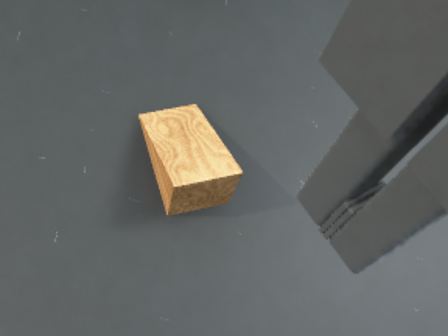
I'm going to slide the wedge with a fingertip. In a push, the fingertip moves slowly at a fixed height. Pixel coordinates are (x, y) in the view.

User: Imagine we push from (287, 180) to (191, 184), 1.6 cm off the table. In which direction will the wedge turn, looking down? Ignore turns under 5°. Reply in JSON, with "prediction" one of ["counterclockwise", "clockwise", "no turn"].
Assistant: {"prediction": "clockwise"}
